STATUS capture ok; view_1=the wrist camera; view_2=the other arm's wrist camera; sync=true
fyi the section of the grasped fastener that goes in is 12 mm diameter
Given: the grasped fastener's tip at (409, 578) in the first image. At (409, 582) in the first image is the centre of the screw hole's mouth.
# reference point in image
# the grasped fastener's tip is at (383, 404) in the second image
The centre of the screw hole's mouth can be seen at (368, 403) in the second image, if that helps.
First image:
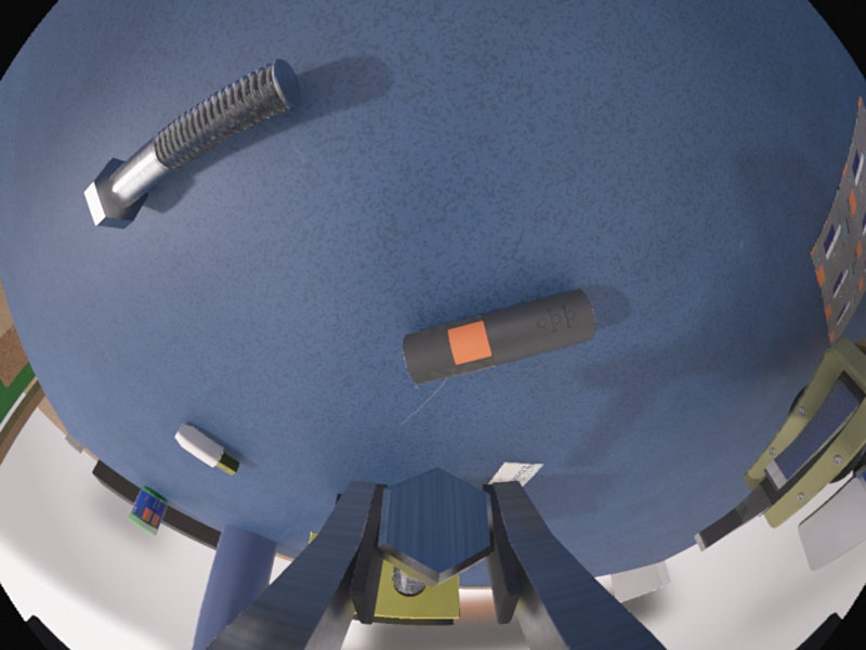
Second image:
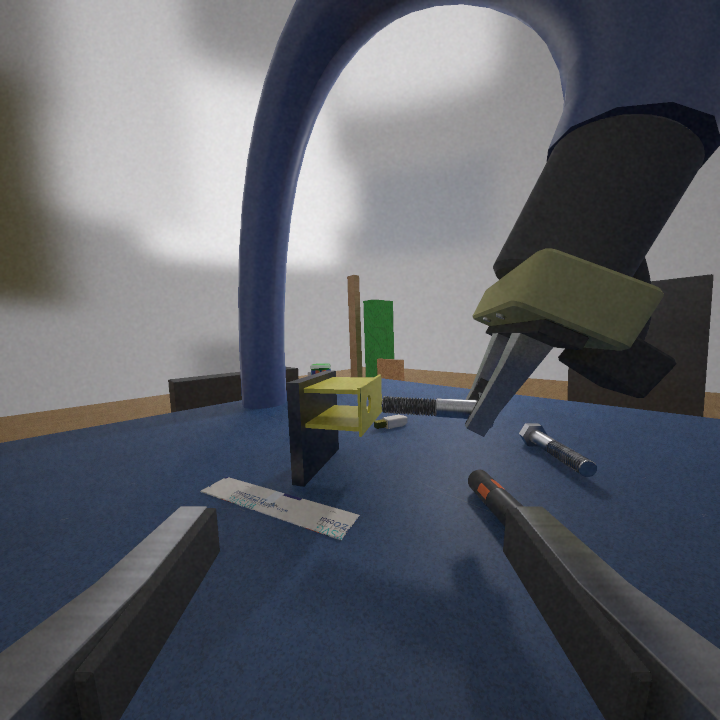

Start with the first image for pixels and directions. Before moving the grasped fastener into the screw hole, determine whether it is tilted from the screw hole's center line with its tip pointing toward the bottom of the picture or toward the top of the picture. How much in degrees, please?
0 degrees
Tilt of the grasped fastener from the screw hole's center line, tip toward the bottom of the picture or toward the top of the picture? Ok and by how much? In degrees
0 degrees
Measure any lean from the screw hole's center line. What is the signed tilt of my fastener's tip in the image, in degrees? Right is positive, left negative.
-4°
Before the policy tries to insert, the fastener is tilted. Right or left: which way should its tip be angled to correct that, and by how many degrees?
Right, 4 degrees
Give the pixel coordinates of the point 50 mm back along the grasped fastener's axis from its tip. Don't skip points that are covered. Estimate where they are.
(426, 545)
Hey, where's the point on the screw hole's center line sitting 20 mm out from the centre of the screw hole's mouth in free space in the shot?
(409, 574)
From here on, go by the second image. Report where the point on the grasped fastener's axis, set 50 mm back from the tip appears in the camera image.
(460, 409)
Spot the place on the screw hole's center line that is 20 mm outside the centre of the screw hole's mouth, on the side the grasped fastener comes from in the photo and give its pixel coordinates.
(397, 405)
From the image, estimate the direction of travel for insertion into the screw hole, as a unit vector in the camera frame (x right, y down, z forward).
[-0.95, 0.01, 0.30]
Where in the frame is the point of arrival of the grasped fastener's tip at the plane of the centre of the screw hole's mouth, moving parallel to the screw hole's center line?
(368, 403)
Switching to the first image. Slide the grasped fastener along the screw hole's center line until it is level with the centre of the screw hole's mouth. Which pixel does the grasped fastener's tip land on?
(409, 582)
